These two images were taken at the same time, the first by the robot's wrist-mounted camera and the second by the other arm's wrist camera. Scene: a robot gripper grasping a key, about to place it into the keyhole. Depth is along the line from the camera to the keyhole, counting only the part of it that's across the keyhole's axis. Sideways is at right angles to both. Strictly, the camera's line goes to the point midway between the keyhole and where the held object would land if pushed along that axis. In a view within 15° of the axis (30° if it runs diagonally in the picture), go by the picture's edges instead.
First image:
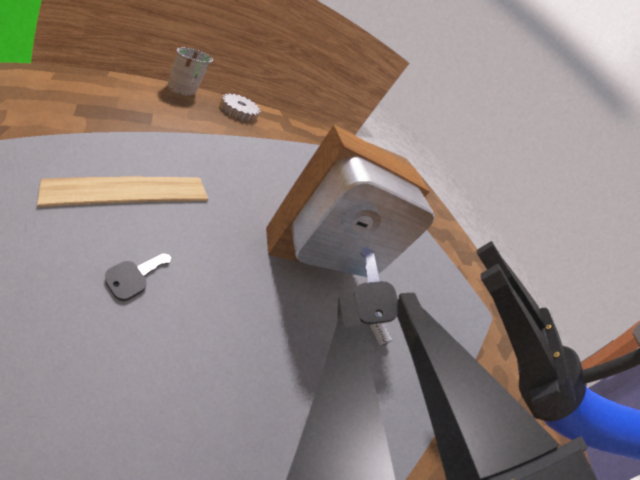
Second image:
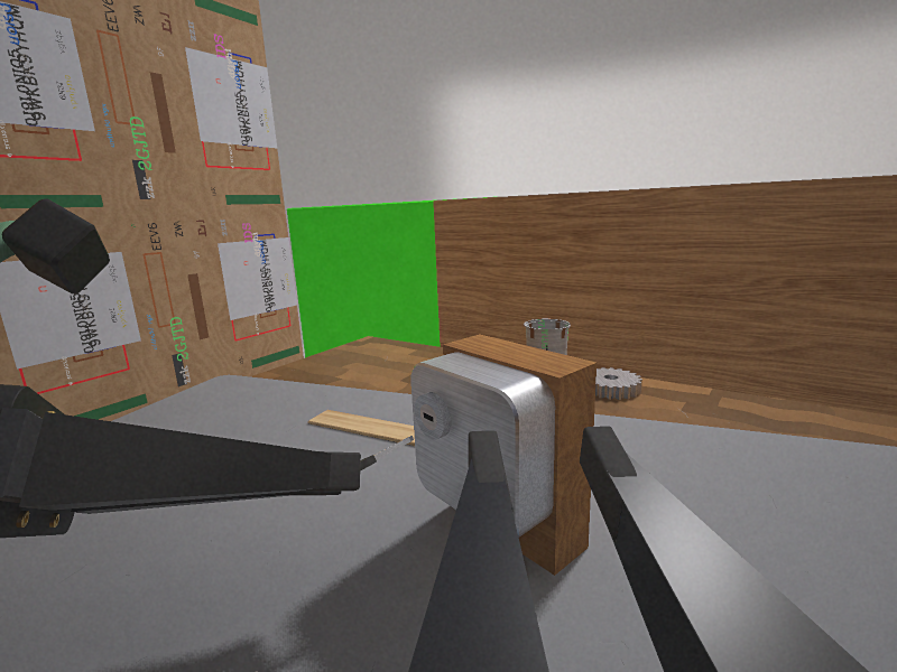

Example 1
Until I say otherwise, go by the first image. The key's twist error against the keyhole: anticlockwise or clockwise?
The twist error is anticlockwise.
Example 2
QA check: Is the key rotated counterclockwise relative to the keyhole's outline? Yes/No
Yes
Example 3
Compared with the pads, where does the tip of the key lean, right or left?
left
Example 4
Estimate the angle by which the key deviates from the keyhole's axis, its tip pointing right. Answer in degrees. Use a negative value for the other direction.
6
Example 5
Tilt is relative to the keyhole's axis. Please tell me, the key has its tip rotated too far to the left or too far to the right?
Too far to the right.
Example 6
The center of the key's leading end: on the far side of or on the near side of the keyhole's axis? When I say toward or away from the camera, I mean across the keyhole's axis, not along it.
far side
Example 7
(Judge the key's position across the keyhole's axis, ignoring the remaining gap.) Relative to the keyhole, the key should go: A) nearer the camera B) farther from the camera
A
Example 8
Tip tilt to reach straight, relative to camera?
3° away from the camera.
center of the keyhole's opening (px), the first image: x=362, y=224
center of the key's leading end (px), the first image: x=365, y=247
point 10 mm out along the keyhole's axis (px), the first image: x=366, y=237
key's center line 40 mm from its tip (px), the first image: x=378, y=313
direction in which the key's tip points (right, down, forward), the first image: [-0.08, -0.80, 0.59]
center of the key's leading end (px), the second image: x=412, y=437
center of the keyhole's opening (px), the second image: x=428, y=417
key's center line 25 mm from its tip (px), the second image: x=366, y=462
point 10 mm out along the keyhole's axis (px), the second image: x=412, y=423
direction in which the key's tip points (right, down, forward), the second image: [0.77, -0.31, 0.56]
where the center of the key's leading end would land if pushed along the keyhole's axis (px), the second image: x=432, y=429
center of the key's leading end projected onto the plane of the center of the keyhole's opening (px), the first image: x=359, y=231
